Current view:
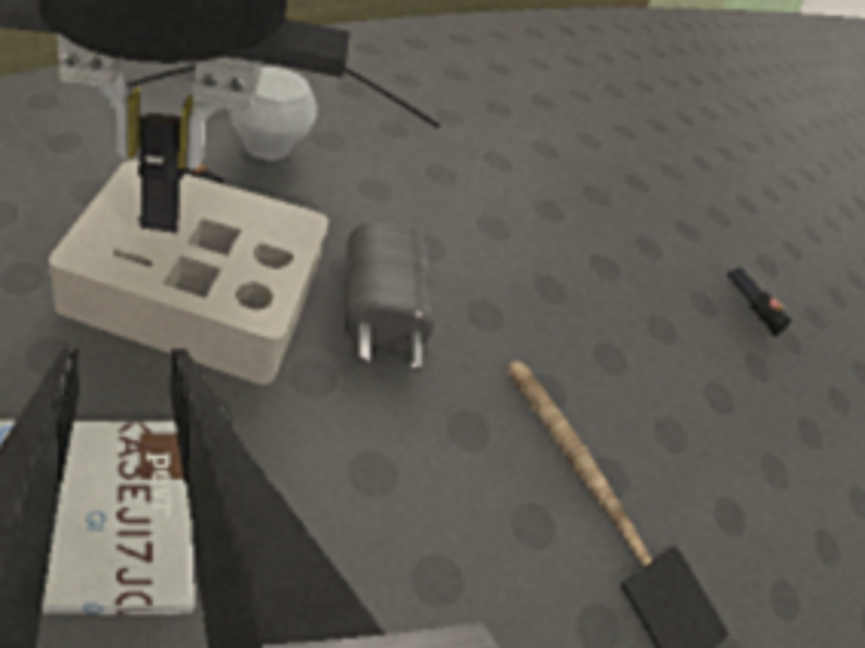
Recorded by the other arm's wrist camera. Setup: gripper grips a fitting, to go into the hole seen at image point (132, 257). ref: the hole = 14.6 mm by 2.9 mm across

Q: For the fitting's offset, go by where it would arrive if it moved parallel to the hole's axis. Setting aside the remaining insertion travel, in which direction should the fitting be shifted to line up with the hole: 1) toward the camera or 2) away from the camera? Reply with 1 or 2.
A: 1

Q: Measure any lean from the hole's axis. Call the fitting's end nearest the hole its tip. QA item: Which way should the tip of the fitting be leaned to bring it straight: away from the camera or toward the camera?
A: The tip should be leaned 18.9° away from the camera.

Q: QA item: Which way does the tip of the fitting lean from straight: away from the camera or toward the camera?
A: The tip leans 18.9° toward the camera.

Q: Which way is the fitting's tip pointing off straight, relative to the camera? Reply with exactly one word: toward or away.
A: toward

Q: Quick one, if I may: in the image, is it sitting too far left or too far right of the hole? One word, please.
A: right

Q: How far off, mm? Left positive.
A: -9 mm

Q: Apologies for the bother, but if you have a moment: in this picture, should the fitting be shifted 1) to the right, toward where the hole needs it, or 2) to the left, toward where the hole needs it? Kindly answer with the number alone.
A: 2
